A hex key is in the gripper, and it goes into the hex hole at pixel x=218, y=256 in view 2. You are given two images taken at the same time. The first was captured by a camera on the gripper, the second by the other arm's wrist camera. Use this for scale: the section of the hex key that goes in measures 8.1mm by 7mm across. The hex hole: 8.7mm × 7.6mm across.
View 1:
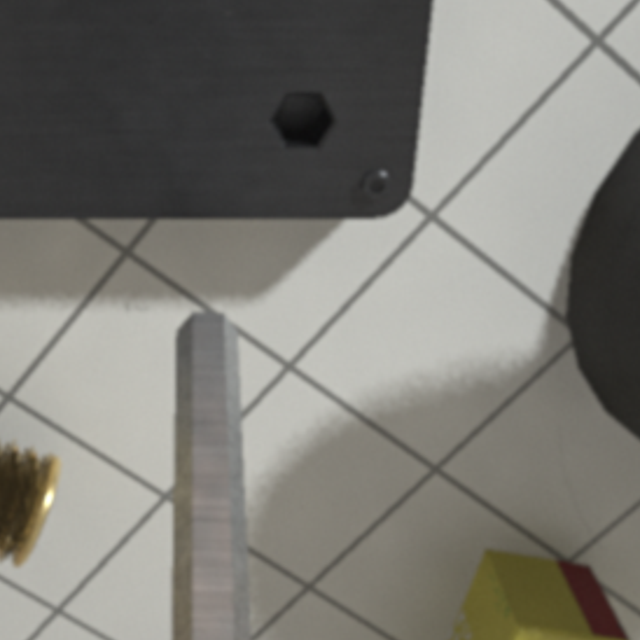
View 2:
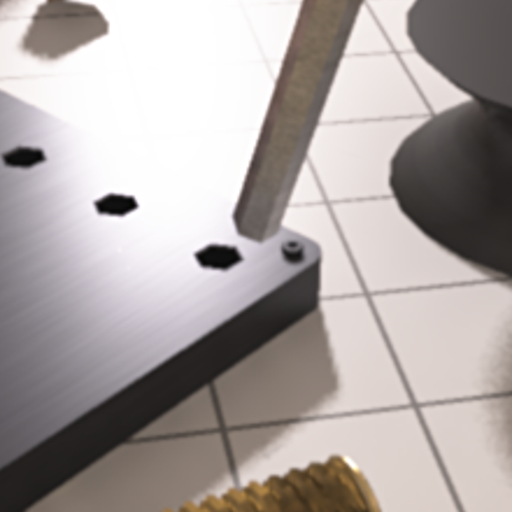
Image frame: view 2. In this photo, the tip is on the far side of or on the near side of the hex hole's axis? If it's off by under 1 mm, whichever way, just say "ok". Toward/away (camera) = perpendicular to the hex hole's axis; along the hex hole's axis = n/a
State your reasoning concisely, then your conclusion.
View 2: tip at (253, 227), hex hole at (218, 256)
View 1: tip at (206, 328), hex hole at (302, 123)
Let g be the gap along the axis, d the offset away from view 2's camera, and s the offset to the right in view 2
s ≈ 6.2 mm
In view 2 it looks 4.8 mm out along the axis: 0.83 g + 0.56 d - 0.01 s = 4.8
In view 1 it looks -20.8 mm across the axis (right is positive): 0.95 d + 0.33 s = -20.8
Solving: g = 22.1 mm, d = -24.0 mm
Answer: Near side
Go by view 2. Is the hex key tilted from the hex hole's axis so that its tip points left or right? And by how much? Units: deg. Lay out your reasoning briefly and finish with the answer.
Tip at (253, 227)
30 mm back along its center line: (301, 89)
If it were straight, that would be at (254, 58)
The difference has a component of 45.8 px right
At about 6.73 px/mm, that's 45.8 / 6.73 = 6.8 mm
Its rear end leans asin(6.8 / 30) = 13° that way, so its tip points left
Answer: Left, 13°
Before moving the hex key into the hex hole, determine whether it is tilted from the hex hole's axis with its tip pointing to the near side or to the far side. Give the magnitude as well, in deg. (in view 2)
Far side, 13°
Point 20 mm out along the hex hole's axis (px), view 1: (320, 169)
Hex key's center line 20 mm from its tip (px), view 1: (208, 451)
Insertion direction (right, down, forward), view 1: [0.01, -0.46, 0.89]
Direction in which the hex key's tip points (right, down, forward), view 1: [0.02, -0.72, 0.70]
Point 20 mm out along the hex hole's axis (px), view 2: (217, 163)
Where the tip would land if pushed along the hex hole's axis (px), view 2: (253, 335)
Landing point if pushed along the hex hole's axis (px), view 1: (202, 260)
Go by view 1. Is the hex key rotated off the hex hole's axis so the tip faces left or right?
Right
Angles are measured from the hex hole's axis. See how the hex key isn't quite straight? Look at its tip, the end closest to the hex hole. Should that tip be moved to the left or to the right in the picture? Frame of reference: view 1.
Left
